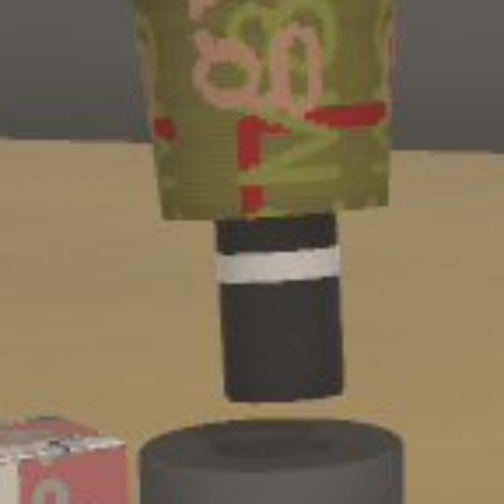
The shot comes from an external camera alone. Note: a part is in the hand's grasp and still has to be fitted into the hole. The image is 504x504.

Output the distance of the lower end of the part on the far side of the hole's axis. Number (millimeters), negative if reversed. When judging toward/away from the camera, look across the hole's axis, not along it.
-0.5
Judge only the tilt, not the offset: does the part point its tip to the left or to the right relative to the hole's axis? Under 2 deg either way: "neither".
neither
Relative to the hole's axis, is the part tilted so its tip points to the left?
no
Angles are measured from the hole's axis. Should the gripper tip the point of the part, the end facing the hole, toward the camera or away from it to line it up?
Away from it
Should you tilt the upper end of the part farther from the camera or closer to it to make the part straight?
closer
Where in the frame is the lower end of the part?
(285, 396)
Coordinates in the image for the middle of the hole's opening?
(270, 443)
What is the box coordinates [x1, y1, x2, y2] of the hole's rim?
[209, 430, 331, 456]
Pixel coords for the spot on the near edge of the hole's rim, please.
(270, 456)
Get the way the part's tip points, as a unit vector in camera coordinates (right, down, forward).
[0.07, 0.98, 0.20]
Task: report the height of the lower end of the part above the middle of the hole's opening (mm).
4.3
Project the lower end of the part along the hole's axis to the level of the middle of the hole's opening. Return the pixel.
(286, 444)
